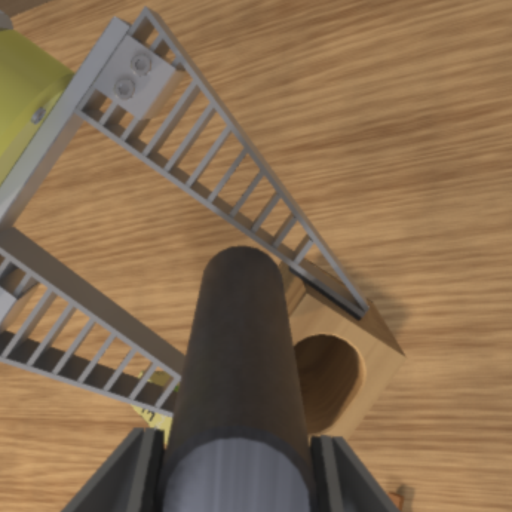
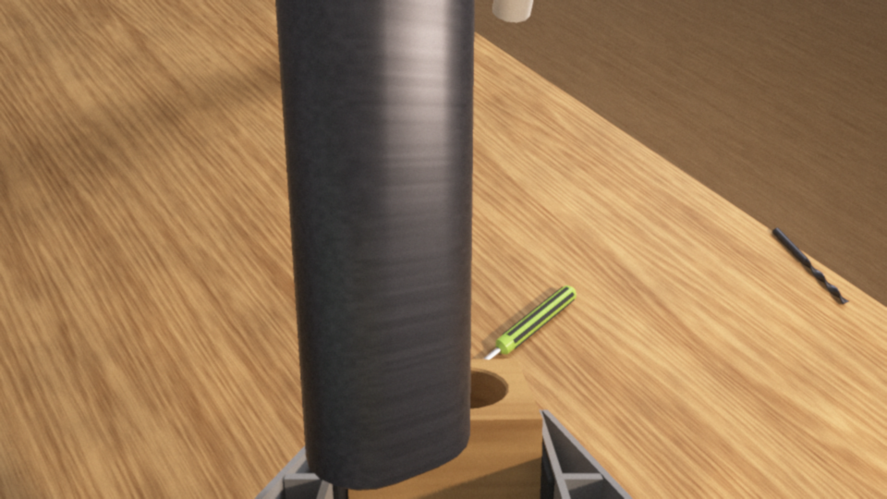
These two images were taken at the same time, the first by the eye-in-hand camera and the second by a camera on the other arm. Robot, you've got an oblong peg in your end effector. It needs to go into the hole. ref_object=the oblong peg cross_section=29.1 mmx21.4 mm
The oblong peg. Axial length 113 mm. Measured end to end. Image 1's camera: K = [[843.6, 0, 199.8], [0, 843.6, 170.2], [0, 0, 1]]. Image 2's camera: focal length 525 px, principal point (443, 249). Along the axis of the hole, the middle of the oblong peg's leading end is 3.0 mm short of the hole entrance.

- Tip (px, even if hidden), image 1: (241, 298)
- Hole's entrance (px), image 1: (314, 385)
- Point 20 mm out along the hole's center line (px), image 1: (324, 418)
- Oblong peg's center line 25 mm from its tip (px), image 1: (240, 327)
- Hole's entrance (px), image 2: (442, 386)
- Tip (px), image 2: (390, 446)
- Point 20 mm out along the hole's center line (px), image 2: (442, 303)
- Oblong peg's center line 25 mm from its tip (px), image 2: (387, 311)
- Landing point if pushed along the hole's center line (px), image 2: (391, 461)
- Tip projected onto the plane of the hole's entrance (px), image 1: (240, 295)
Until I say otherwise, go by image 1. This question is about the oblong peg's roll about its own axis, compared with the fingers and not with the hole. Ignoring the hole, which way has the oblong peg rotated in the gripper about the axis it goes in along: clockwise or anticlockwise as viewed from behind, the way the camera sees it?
clockwise
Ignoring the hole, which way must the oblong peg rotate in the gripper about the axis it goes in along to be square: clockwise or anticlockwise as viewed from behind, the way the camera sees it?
anticlockwise
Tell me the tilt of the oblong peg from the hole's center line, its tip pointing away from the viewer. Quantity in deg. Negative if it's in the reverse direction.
+2
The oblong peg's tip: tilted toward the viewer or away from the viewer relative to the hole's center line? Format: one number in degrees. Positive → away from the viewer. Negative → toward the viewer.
+2
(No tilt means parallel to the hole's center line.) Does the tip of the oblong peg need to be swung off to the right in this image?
No.
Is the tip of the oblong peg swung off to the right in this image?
Yes.
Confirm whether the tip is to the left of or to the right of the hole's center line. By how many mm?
14.3 mm left
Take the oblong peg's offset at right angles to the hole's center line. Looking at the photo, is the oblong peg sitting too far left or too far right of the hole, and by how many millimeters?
Too far left, 14.3 mm
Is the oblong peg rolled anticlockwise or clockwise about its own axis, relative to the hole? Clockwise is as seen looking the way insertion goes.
Anticlockwise
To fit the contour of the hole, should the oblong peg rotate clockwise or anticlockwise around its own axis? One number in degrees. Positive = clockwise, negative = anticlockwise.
+30
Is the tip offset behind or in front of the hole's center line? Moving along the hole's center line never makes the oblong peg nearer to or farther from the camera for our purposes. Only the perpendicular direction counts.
In front
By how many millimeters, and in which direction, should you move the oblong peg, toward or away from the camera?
28.9 mm away from the camera
